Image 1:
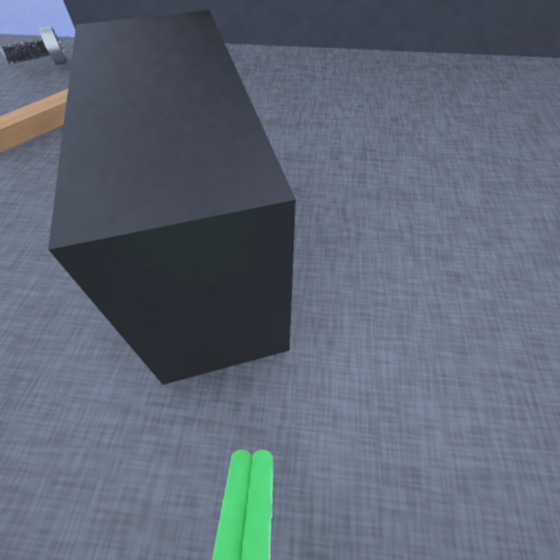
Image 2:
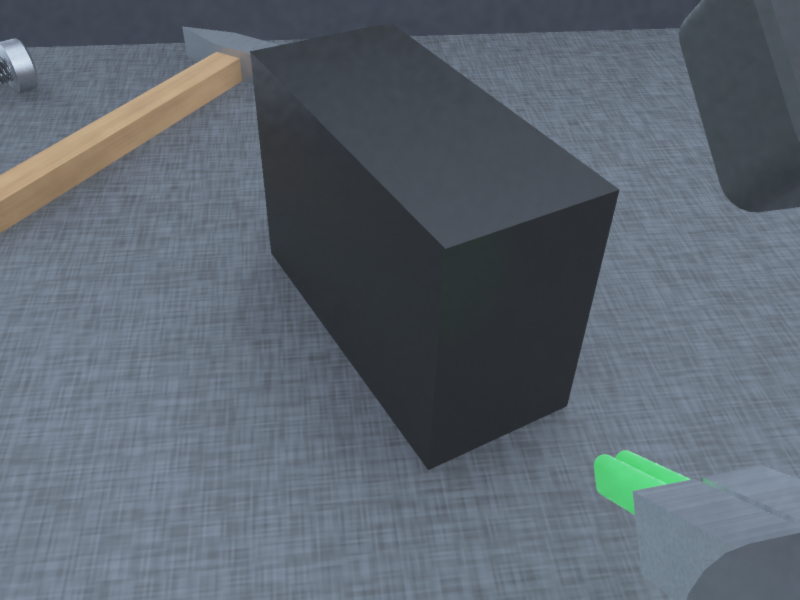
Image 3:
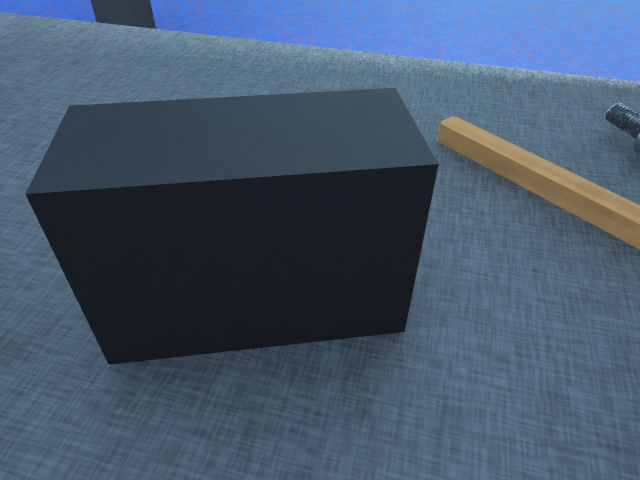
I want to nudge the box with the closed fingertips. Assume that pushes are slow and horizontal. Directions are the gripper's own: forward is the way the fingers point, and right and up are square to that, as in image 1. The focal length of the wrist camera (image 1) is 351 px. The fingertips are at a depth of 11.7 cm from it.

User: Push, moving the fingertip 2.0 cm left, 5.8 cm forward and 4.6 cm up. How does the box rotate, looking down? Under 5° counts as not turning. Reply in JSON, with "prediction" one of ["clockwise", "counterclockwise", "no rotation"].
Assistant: {"prediction": "no rotation"}

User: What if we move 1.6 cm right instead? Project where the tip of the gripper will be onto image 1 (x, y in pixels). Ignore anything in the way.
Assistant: [300, 462]

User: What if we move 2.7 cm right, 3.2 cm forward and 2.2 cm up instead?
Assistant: [325, 356]
